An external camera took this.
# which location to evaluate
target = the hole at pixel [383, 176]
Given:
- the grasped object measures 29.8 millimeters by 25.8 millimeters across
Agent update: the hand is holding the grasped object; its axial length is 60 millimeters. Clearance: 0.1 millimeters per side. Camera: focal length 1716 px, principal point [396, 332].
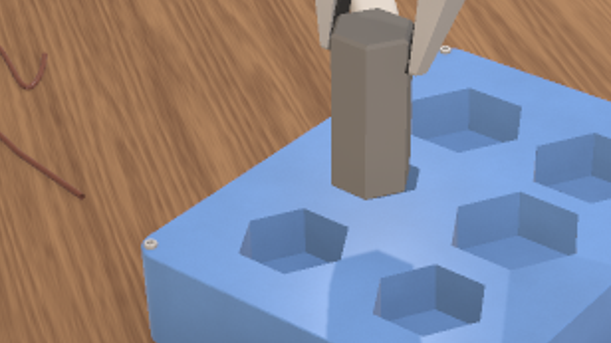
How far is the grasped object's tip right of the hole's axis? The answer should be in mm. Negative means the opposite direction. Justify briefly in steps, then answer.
Tip at [370, 179], hole at [383, 176]
Gap along the axis ≈ 21.7 mm
Pushed straight in, it lands at [371, 230]
Its miss has a component of 12.5 px left
Scale that way ≈ 2.71 px/mm
Offset = 12.5 / 2.71 = 4.6 mm
Answer: -4.6
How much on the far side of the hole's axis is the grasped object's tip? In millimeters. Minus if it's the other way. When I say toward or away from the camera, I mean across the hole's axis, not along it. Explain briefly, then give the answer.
Tip at [370, 179], hole at [383, 176]
Gap along the axis ≈ 21.7 mm
Pushed straight in, it lands at [371, 230]
Its miss has a component of 53.6 px towards the camera
Scale that way ≈ 1.48 px/mm
Offset = 53.6 / 1.48 = 36.2 mm
Answer: -36.2
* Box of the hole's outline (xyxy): [347, 157, 419, 197]
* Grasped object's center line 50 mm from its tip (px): [372, 53]
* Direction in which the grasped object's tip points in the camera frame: [-0.02, 0.79, 0.61]
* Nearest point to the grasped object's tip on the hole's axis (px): [383, 126]
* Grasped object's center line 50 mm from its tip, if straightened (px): [369, 53]
